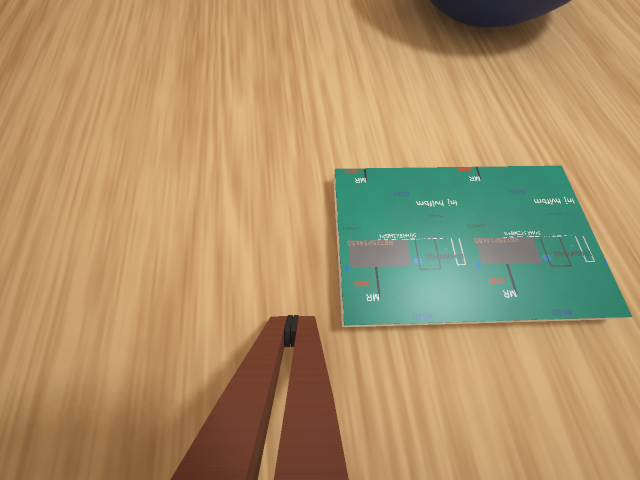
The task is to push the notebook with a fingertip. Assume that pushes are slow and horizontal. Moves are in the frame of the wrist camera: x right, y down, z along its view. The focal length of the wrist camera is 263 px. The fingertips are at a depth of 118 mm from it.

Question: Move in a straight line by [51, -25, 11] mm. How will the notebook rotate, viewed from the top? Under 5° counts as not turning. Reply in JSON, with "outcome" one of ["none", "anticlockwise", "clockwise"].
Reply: {"outcome": "none"}
